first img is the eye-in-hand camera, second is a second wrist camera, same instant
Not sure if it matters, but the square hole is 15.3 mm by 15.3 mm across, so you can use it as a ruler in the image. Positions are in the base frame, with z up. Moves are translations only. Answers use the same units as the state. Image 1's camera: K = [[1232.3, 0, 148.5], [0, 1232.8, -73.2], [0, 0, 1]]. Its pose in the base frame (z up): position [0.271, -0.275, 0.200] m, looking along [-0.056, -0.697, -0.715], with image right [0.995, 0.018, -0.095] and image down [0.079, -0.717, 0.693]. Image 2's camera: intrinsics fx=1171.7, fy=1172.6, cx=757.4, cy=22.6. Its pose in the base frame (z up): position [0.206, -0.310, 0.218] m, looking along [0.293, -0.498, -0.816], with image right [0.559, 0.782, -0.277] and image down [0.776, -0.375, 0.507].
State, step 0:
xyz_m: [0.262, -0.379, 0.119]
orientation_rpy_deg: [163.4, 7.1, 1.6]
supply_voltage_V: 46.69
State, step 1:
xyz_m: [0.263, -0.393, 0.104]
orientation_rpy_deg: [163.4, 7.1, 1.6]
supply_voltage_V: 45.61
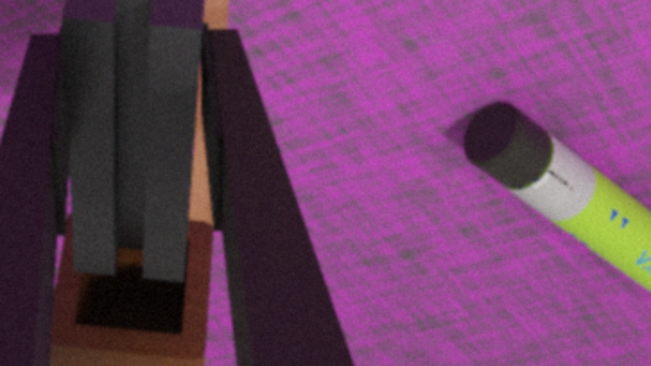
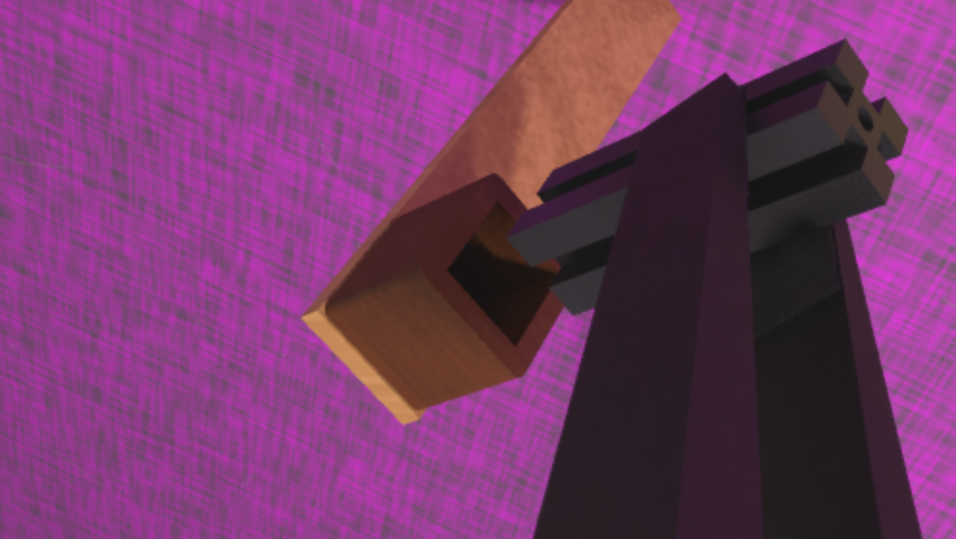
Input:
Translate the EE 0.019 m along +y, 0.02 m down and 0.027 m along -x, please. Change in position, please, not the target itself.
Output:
[-0.027, 0.019, -0.020]
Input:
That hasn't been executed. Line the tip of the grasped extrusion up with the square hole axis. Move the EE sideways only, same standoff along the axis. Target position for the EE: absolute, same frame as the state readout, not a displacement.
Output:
[0.263, -0.393, 0.106]
